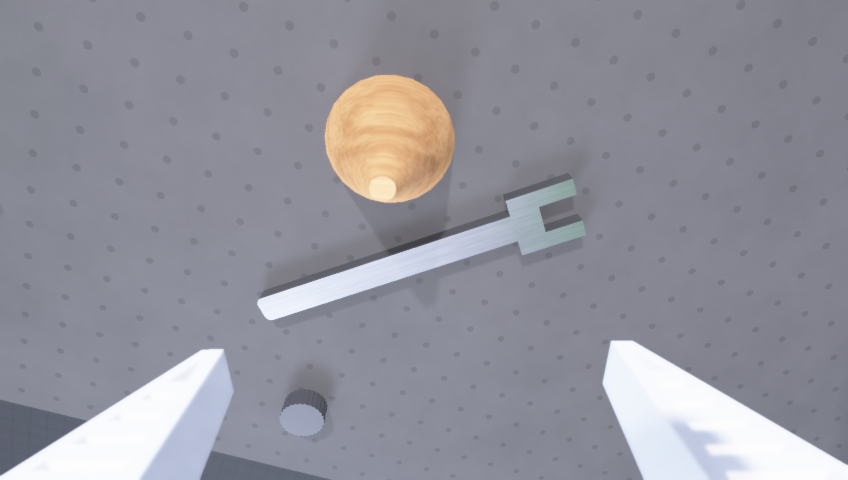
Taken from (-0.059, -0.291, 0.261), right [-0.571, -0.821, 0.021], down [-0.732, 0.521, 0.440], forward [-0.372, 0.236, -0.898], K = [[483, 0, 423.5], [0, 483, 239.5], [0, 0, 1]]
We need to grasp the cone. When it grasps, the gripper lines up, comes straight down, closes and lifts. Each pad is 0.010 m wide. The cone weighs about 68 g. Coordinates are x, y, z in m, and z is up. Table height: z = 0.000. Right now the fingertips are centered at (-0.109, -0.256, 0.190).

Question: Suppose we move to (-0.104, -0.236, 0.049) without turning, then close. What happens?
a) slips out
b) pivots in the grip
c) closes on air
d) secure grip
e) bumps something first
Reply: d

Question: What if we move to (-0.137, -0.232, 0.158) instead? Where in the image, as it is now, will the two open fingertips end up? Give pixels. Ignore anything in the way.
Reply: (277, 396) and (530, 390)

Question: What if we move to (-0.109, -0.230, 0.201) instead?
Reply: (102, 479) and (497, 469)

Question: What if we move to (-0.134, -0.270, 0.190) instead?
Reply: (370, 416) and (723, 407)

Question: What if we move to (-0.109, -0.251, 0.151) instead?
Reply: (265, 278) and (535, 273)
